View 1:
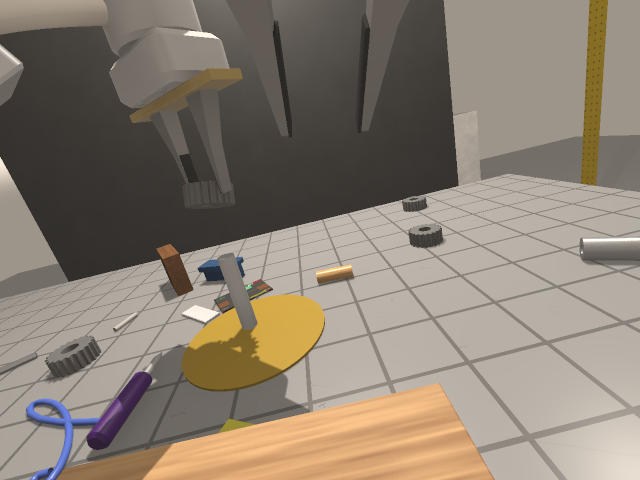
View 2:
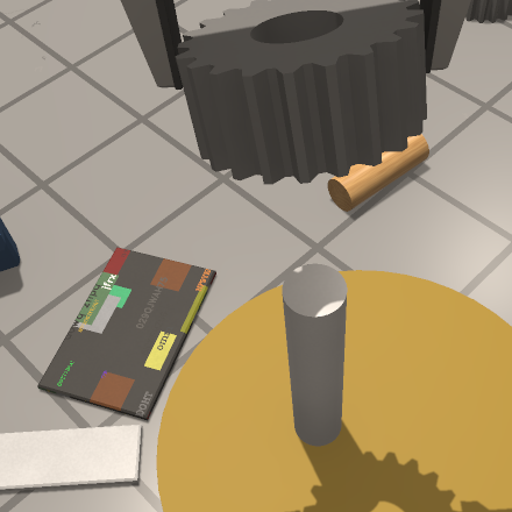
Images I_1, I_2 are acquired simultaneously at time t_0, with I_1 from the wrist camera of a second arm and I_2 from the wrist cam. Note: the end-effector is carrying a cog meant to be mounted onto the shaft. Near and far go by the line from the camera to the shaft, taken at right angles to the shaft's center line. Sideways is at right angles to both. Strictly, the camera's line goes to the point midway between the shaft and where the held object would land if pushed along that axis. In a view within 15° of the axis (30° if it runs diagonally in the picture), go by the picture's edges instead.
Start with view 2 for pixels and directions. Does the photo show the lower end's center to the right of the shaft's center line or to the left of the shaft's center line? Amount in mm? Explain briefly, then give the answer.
Lower end at (311, 126), shaft at (314, 289)
Gap along the axis ≈ 42.0 mm
Pushed straight on, it lands at (314, 280)
Its miss has a component of 0.4 px to the right
Scale that way ≈ 4.76 px/mm
Offset = 0.4 / 4.76 = 0.1 mm
So: 0.1 mm right

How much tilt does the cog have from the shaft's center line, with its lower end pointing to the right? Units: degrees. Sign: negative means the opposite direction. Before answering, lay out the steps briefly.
Lower end at (311, 126)
10 mm back along its center line: (302, 65)
If it were straight, that would be at (309, 75)
The difference has a component of 7.4 px to the left
At about 6.64 px/mm, that's 7.4 / 6.64 = 1.1 mm
Its rear end leans asin(1.1 / 10) = 6° that way, so its lower end points to the right
So: 6

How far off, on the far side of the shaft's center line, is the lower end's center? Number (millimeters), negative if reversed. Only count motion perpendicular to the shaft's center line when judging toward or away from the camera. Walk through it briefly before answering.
View 2: lower end at (311, 126), shaft at (314, 289)
View 1: lower end at (210, 205), shaft at (225, 256)
Let g be the gap along the axis, d the offset away from view 2's camera, and s the offset to the right in view 2
s ≈ 0.1 mm
In view 2 it looks 26.2 mm out along the axis: 0.58 g + 0.82 d = 26.2
In view 1 it looks 40.6 mm out along the axis: 0.96 g + 0.13 d - 0.25 s = 40.6
Solving: g = 42.0 mm, d = 2.2 mm
So: 2.2

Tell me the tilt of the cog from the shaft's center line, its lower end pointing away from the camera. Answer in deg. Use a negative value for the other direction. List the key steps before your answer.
If it were straight, the cog would be seen about 48° from end-on
It's seen about 66° from end-on
Its rear end leans 66 - 48 = 18° further from the camera, so its lower end points nearer to the camera
So: -18
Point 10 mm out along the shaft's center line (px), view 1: (221, 245)
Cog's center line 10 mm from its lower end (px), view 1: (209, 192)
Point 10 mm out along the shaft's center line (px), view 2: (313, 260)
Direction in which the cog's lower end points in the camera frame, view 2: [0.15, 0.76, 0.63]
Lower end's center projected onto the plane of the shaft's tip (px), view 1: (227, 255)
